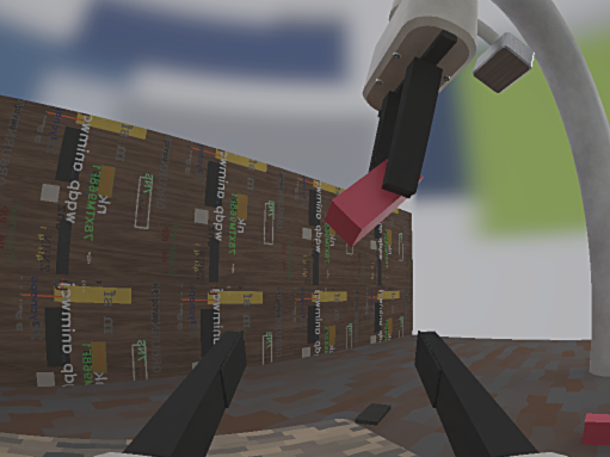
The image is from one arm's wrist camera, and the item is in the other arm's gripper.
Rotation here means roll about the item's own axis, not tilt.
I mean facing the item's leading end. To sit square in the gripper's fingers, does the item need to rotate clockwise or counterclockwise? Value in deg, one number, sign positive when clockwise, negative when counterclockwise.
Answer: 14
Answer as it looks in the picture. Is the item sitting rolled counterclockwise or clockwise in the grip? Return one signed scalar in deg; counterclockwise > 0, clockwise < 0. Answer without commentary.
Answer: 14
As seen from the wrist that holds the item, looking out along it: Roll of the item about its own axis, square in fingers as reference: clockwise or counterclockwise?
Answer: clockwise
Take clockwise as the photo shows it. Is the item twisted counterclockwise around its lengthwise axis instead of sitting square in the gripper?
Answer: yes
